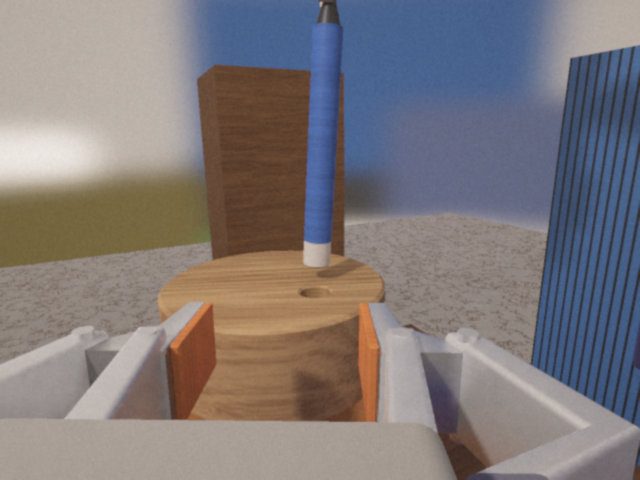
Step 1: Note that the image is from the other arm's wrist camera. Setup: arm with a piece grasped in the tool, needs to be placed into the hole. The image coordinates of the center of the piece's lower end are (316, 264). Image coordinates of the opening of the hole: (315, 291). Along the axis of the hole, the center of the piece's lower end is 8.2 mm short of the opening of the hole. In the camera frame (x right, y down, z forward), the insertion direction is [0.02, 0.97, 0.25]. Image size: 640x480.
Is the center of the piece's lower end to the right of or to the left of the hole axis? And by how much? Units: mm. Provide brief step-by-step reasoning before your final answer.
Leading end at (316, 264), hole at (315, 291)
Gap along the axis ≈ 8.2 mm
Pushed straight in, it lands at (316, 279)
Its miss has a component of 1.6 px right
Scale that way ≈ 1.94 px/mm
Offset = 1.6 / 1.94 = 0.8 mm
Answer: Right, 0.8 mm

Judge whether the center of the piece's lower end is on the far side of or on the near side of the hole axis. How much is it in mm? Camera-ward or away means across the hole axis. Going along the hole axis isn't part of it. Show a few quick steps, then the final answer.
Leading end at (316, 264), hole at (315, 291)
Gap along the axis ≈ 8.2 mm
Pushed straight in, it lands at (316, 279)
Its miss has a component of 11.8 px to the far side
Scale that way ≈ 0.69 px/mm
Offset = 11.8 / 0.69 = 17.1 mm
Answer: Far side, 17.1 mm
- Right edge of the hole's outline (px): (330, 290)
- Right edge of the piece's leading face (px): (327, 265)
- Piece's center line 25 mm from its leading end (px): (318, 218)
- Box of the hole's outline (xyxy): [300, 285, 330, 297]
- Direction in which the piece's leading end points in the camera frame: [-0.05, 0.97, 0.24]
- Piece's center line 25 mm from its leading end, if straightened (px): (315, 218)
